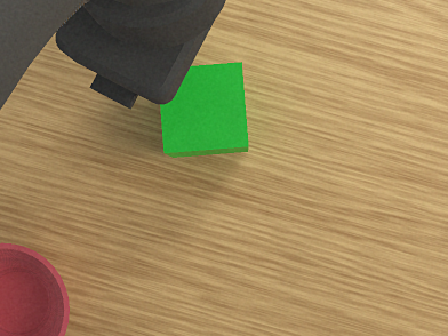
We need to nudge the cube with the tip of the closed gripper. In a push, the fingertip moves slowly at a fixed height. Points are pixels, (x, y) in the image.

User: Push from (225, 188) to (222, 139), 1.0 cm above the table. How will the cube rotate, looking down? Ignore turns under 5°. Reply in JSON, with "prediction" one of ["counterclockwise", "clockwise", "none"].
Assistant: {"prediction": "counterclockwise"}

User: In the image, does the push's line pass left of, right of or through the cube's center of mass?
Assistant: Right of it

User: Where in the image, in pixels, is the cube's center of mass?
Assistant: (205, 112)

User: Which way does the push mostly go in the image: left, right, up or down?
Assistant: up
